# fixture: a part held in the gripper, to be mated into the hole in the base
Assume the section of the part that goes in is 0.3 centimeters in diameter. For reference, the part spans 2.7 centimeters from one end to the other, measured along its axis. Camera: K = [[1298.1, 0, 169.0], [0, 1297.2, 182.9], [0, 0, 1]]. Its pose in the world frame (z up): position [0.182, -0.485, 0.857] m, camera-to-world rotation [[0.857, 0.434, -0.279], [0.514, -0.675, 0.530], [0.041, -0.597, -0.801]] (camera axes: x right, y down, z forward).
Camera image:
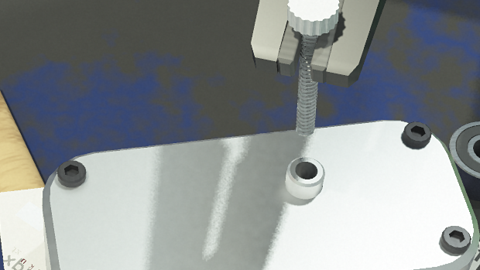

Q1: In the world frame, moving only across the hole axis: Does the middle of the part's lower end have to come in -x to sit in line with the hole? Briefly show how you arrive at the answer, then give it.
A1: Move right ≈ 1.5 mm, along [0.95, 0.32, 0.00]
Move away from the camera ≈ 1.4 mm, along [-0.32, 0.95, 0.00]
x: 1.5 × 0.95 + 1.4 × -0.32 = 1.0 mm
Answer: No
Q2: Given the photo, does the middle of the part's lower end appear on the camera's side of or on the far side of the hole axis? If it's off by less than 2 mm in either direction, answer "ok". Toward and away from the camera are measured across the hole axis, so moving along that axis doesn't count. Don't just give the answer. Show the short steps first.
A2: Leading end at (305, 130), hole at (306, 170)
Gap along the axis ≈ 11.7 mm
Pushed straight in, it lands at (296, 175)
Its miss has a component of 6.8 px towards the camera
Scale that way ≈ 4.81 px/mm
Offset = 6.8 / 4.81 = 1.4 mm
Answer: ok
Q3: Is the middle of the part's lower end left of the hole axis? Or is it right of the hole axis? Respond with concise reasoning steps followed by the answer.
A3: Leading end at (305, 130), hole at (306, 170)
Gap along the axis ≈ 11.7 mm
Pushed straight in, it lands at (296, 175)
Its miss has a component of 9.1 px left
Scale that way ≈ 6.14 px/mm
Offset = 9.1 / 6.14 = 1.5 mm
Answer: Left
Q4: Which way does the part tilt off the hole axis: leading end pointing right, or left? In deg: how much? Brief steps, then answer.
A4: Leading end at (305, 130)
20 mm back along its center line: (311, 40)
If it were straight, that would be at (322, 42)
The difference has a component of 11.7 px left
At about 6.97 px/mm, that's 11.7 / 6.97 = 1.7 mm
Its rear end leans asin(1.7 / 20) = 5° that way, so its leading end points right
Answer: 5° right
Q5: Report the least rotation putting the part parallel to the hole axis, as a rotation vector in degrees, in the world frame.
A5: [-1, 5, 0]
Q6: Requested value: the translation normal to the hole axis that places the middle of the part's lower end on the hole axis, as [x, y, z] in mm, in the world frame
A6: [1.0, 1.8, 0.0]
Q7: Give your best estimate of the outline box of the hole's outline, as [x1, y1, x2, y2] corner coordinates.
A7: [295, 161, 317, 179]
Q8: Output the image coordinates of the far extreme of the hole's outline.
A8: (308, 161)
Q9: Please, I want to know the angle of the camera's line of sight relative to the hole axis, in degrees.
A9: 38
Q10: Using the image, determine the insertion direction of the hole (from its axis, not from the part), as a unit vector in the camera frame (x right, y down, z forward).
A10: [-0.04, 0.60, 0.80]
